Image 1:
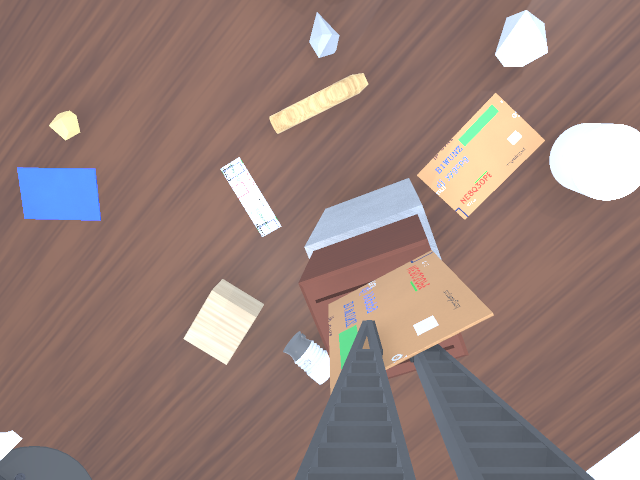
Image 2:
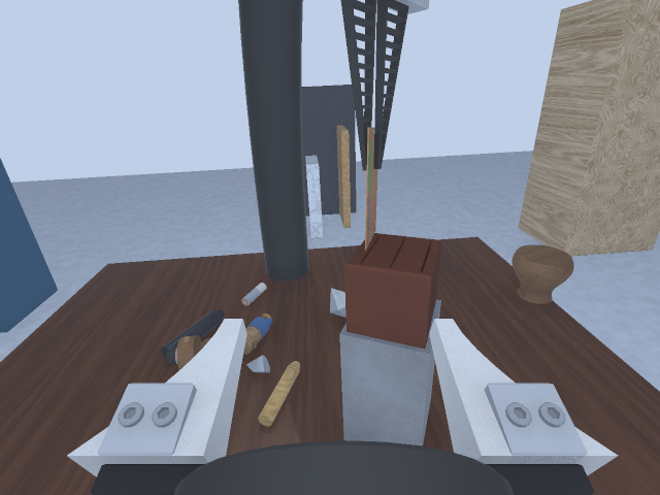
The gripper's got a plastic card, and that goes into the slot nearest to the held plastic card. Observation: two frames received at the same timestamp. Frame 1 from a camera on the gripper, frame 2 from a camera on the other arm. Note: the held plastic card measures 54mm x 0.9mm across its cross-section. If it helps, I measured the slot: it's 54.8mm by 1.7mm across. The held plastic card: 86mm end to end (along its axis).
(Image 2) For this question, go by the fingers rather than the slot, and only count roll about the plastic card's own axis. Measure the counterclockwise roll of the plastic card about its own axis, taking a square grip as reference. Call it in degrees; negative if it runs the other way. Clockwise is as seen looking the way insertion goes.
29
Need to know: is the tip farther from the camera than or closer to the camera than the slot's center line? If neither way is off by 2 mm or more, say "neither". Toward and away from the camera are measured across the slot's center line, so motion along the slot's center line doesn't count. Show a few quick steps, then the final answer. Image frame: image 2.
Image 2: tip at [370, 239], slot at [371, 248]
Image 1: tip at [379, 278], slot at [369, 283]
Let g be the gap along the axis, d the offset away from image 2's camera, and s the offset to the right in image 2
s ≈ -0.5 mm
In image 2 it looks 6.7 mm out along the axis: 0.91 g + 0.43 d = 6.7
In image 1 it looks 4.8 mm across the axis (right is positive): 0.78 d + 0.63 s = 4.8
Solving: g = 4.3 mm, d = 6.6 mm
Answer: farther
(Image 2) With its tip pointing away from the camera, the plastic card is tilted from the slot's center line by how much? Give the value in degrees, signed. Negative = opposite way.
-6
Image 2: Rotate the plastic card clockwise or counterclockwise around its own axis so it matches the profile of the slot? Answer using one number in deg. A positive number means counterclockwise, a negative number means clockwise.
-7
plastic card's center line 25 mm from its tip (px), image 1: [386, 294]
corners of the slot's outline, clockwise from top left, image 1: [316, 299], [422, 263], [424, 267], [317, 302]
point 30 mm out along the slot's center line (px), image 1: [367, 307]
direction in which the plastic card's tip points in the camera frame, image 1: [0.00, -0.19, 0.98]
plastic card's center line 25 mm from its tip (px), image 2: [371, 209]
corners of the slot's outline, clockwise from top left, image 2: [378, 235], [380, 235], [362, 263], [360, 262]
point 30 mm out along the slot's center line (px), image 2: [371, 212]
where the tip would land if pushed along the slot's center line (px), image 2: [370, 244]
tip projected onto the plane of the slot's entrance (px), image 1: [379, 275]
